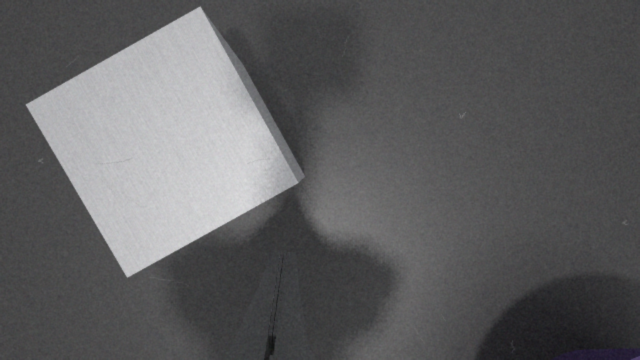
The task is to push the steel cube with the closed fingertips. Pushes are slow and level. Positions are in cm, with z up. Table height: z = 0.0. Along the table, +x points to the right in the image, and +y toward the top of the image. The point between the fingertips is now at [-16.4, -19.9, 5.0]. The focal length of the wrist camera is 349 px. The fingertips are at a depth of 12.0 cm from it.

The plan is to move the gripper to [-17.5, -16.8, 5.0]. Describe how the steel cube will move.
It slides, and turns counterclockwise by about 15° (seen from above).

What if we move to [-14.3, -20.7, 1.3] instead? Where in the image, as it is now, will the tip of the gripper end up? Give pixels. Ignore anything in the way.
[338, 255]

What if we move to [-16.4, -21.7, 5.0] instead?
[284, 311]
